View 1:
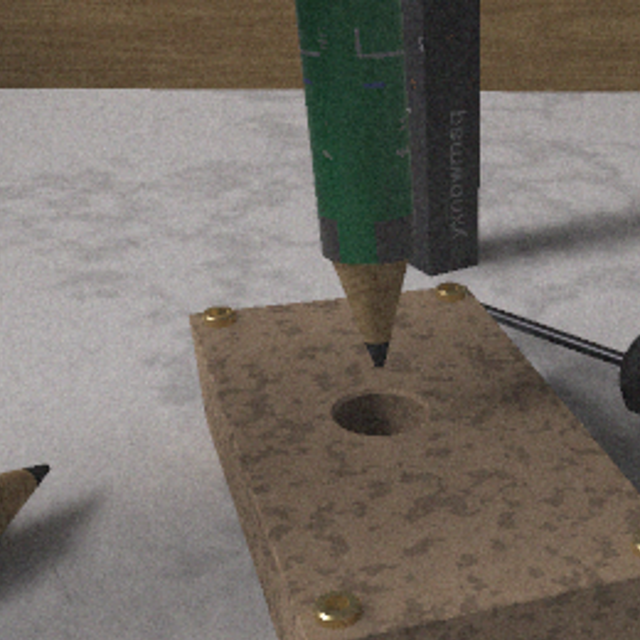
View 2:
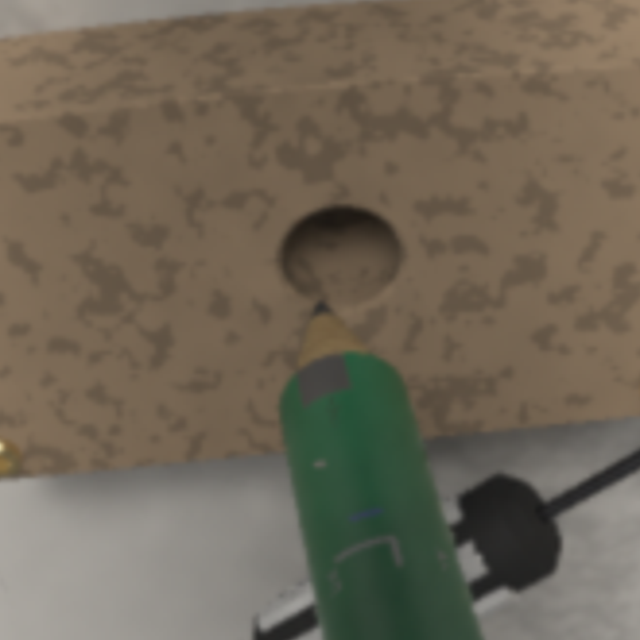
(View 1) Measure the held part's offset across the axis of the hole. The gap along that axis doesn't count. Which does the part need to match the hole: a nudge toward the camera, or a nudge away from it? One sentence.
It needs a nudge away from the camera.
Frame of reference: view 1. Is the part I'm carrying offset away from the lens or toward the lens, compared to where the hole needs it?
It's offset toward the lens.
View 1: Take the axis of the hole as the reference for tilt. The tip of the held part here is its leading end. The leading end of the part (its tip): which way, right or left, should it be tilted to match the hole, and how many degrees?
Left, 2°
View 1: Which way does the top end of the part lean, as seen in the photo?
Left
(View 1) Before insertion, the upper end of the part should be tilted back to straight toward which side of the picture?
Right
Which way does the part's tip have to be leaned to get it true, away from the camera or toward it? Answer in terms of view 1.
Away
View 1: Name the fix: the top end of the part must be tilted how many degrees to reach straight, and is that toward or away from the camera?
6 degrees toward the camera
